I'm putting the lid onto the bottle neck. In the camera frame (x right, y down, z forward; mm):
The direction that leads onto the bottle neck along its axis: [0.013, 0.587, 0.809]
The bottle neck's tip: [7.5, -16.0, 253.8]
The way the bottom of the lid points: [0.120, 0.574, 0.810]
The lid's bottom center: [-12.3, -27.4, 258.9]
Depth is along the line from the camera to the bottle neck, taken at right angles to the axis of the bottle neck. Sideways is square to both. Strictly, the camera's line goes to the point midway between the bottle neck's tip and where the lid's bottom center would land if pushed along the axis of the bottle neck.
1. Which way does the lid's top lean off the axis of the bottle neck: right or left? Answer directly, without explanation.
Left
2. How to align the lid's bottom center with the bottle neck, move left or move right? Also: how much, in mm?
Right, 19 mm
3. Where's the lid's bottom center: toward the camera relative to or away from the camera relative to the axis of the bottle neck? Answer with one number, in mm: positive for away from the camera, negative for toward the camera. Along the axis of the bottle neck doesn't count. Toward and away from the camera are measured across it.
13
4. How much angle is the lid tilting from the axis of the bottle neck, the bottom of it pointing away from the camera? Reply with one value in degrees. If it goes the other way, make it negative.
0
